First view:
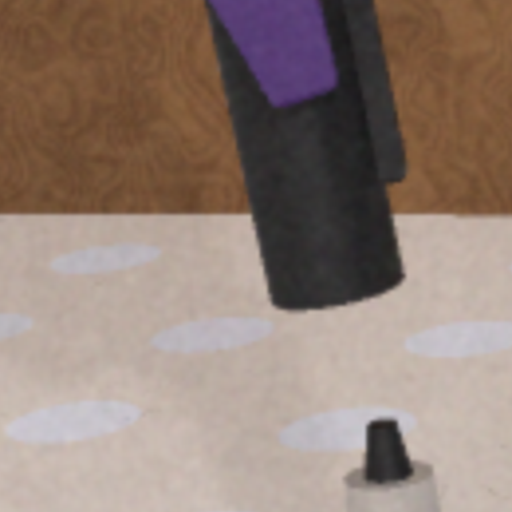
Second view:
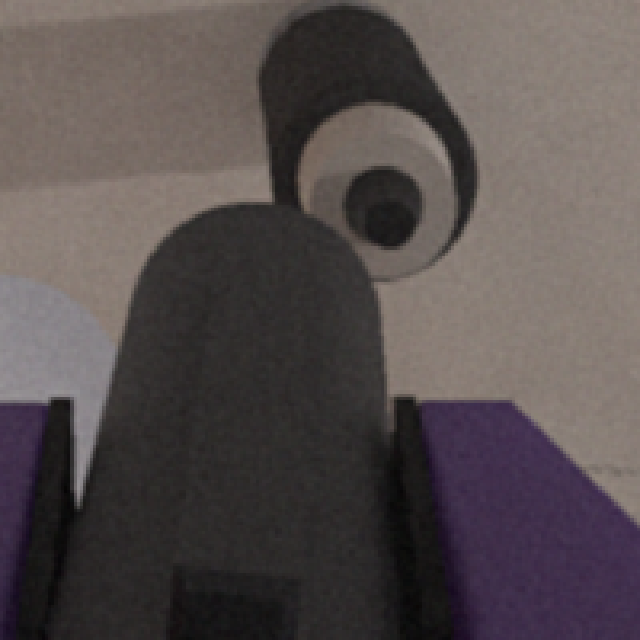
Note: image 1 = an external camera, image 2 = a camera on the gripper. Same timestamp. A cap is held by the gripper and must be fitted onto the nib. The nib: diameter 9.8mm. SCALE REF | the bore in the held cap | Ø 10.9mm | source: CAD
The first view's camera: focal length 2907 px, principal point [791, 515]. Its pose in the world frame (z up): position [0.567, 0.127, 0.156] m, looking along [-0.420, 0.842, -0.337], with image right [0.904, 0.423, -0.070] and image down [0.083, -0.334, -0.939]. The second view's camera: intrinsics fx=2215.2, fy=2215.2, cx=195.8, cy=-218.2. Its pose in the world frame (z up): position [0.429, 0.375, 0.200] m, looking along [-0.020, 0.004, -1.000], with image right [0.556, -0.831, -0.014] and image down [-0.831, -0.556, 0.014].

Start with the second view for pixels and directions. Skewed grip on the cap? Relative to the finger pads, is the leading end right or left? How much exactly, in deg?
2° right

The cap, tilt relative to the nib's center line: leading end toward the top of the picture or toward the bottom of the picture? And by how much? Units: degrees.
5° up

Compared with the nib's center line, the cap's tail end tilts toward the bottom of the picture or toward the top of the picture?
down

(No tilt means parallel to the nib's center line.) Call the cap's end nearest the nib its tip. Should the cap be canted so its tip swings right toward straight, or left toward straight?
Left

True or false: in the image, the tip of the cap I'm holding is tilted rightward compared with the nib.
True

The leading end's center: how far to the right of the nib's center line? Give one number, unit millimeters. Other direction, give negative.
-7.9

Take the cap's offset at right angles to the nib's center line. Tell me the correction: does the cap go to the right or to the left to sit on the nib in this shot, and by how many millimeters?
To the right, 7.9 millimeters

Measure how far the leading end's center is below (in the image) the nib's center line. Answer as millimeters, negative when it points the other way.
2.8

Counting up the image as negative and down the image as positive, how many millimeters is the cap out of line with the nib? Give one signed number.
+2.8 mm

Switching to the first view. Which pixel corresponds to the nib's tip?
[382, 423]

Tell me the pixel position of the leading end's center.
[338, 292]

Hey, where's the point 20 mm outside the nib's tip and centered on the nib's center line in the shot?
[357, 221]

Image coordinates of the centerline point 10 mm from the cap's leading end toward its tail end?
[317, 192]

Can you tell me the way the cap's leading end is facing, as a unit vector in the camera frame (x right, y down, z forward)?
[0.16, 0.94, 0.31]

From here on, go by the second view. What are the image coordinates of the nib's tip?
[389, 224]

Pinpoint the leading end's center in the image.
[255, 322]

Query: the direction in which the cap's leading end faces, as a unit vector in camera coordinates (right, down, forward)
[0.06, -0.10, 0.99]

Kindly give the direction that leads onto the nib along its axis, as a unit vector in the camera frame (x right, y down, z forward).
[0.01, -0.01, 1.00]

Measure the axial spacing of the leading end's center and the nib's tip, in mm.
11.3

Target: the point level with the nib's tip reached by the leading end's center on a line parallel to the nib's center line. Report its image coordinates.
[252, 272]

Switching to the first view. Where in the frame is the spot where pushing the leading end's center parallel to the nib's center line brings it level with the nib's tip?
[352, 402]

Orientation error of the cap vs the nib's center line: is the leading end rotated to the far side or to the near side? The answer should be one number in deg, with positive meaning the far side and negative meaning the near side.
-2

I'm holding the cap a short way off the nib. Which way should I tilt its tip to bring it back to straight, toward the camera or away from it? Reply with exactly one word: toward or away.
away
